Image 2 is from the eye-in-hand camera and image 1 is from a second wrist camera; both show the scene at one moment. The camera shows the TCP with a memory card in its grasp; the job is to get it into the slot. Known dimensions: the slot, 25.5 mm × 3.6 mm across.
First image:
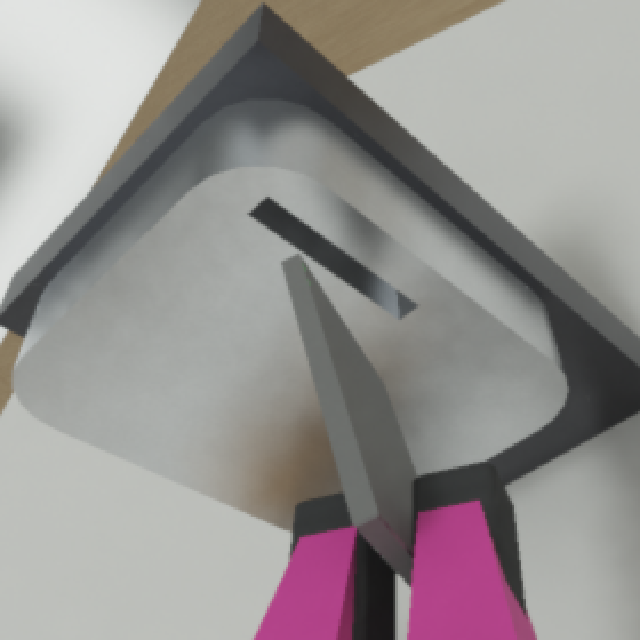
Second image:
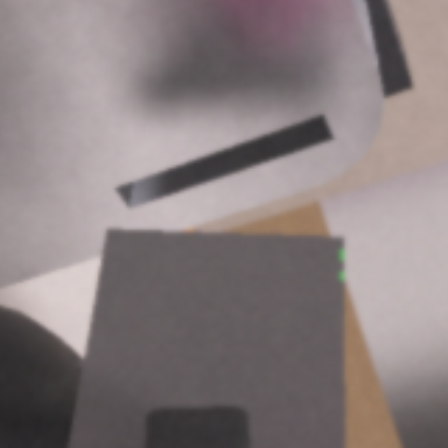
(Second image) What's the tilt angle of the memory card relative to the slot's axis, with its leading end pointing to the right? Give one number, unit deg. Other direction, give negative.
2

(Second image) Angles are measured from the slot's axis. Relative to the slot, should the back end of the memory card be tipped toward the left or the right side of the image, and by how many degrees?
Toward the right side, 2 degrees

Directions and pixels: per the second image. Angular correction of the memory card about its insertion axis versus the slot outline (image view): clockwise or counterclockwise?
counterclockwise

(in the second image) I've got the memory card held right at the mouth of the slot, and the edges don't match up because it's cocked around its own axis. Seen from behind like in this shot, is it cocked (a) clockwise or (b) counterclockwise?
a

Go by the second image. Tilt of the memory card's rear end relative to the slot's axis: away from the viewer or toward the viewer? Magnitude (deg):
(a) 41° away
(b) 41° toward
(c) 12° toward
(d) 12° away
d

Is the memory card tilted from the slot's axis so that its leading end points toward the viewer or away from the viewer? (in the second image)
toward
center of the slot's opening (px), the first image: x=338, y=262
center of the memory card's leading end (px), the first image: x=337, y=327
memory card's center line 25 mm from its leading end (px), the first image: x=397, y=513
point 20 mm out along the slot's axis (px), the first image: x=340, y=386
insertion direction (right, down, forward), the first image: [-0.07, -0.70, 0.71]
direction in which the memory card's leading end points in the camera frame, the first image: [-0.27, -0.66, 0.70]
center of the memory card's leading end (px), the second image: x=223, y=237
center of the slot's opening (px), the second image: x=220, y=164
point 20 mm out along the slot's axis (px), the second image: x=215, y=296
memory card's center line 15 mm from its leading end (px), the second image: x=212, y=370
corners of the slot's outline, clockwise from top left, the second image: x=114, y=187, x=323, y=113, x=334, y=139, x=129, y=209
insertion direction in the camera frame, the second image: [0.04, -0.72, 0.69]
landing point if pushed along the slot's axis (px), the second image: x=226, y=164
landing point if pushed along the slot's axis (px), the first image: x=336, y=259
